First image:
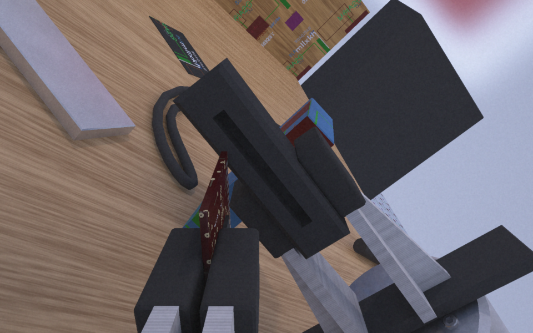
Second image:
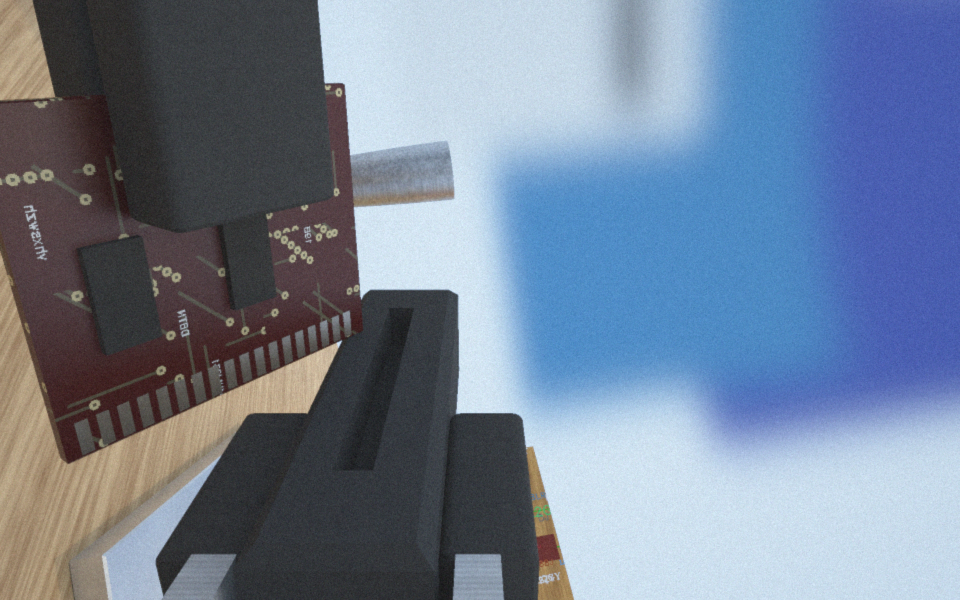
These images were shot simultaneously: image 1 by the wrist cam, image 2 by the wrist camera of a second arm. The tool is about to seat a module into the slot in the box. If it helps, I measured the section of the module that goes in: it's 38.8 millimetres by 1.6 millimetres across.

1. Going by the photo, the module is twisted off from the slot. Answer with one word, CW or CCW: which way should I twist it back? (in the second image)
CCW

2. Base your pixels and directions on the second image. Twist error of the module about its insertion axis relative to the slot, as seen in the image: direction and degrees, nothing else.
clockwise 36.6°

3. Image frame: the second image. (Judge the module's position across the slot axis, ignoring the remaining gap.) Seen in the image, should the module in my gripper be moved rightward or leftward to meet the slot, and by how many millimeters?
Rightward, 17.0 mm

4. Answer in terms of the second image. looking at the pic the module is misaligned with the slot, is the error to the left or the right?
to the left
